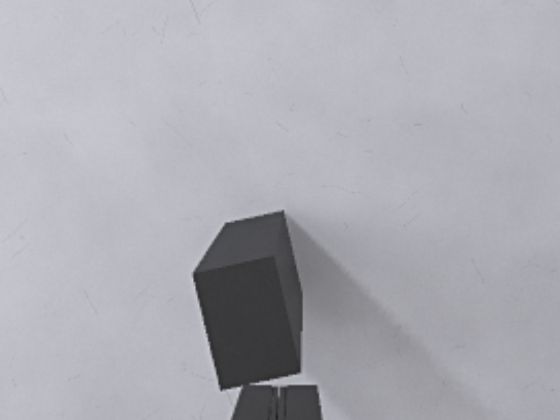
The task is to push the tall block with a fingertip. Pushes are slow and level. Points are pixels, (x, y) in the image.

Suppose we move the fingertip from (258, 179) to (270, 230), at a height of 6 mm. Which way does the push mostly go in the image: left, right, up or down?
down

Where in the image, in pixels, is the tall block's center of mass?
(257, 286)

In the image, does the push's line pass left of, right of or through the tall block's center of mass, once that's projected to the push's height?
Right of it

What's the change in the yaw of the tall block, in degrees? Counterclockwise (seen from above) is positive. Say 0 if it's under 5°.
-13
